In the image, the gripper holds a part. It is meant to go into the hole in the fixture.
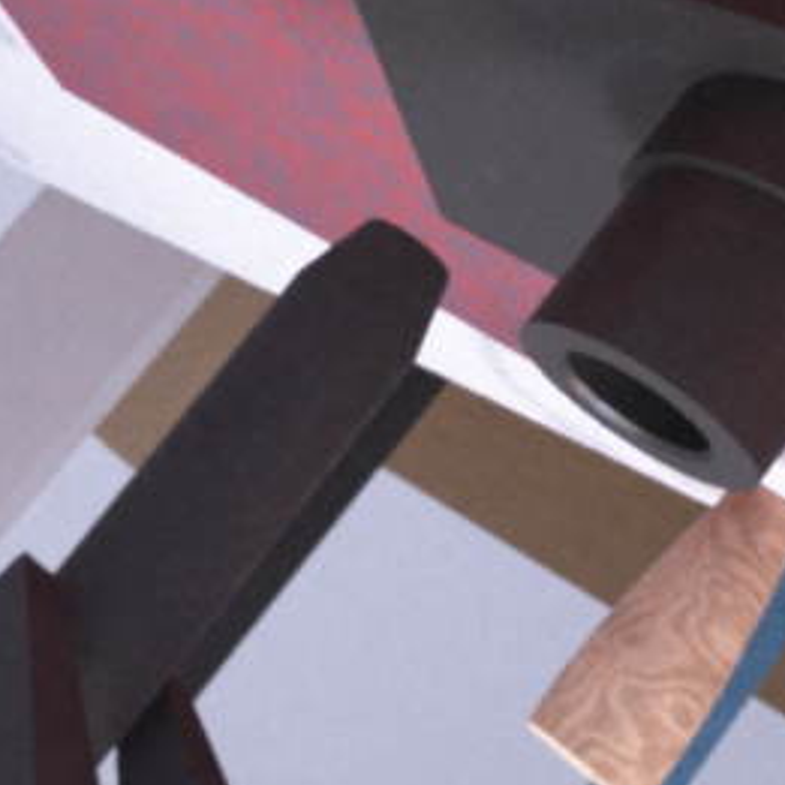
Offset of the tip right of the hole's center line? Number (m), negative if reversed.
-0.0298

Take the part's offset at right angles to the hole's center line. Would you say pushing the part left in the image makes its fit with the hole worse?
Yes

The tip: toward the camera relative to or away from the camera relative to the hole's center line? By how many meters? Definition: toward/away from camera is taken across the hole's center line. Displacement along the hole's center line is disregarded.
Away, 0.0006 m

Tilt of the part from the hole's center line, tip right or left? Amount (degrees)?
Left, 1°
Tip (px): [408, 249]
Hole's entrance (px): [631, 406]
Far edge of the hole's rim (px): [612, 418]
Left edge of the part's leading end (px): [367, 221]
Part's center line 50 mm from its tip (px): [146, 579]
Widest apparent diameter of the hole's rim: 172 px
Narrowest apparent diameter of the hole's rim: 44 px

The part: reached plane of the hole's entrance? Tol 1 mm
Yes
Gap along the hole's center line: 0.0002 m
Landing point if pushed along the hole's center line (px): [409, 248]
